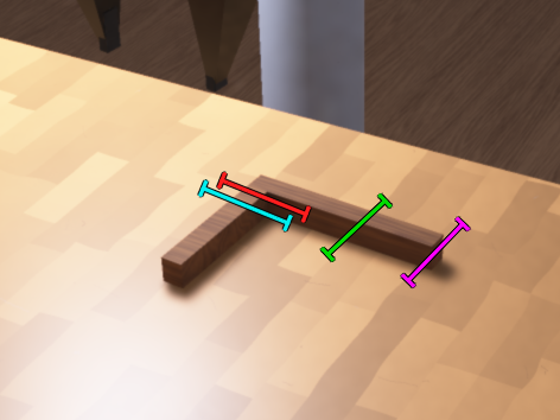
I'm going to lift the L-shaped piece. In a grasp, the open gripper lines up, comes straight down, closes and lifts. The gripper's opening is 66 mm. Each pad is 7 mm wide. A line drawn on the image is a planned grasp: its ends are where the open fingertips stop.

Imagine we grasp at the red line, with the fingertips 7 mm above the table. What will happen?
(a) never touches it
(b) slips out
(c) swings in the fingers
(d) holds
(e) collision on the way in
e
